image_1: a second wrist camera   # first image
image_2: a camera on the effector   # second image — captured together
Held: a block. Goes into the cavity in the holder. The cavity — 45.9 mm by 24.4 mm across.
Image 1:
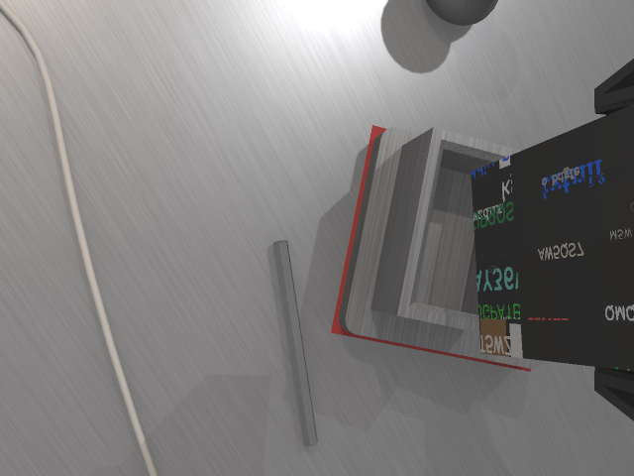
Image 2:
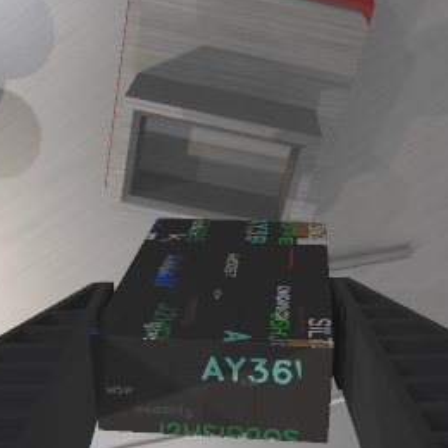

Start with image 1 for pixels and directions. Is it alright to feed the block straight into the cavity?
Not yet. Tilt the block's back end 4° down in the image and 6° toward the camera, pivoting on its leading end. Turn it 12° clockwise, as seen from its back end. Shift the block 8.1 mm up in the image and 8.0 mm away from the camera. Then guide it straight in.

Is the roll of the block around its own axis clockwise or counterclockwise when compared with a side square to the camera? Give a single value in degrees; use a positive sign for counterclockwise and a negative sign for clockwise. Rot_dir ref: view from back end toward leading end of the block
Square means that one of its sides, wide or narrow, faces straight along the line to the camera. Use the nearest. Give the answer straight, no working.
-7
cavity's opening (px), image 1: (470, 232)
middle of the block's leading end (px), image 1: (512, 261)
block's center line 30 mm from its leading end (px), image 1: (611, 247)
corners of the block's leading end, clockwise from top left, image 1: (470, 172), (542, 175), (554, 349), (480, 353)
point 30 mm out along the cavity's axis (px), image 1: (525, 225)
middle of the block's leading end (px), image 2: (240, 256)
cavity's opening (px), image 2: (212, 174)
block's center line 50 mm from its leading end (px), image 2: (217, 358)
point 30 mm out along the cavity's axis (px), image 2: (206, 218)
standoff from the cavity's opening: 36.6 mm
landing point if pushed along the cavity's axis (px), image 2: (242, 198)
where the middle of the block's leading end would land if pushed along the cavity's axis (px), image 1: (447, 262)
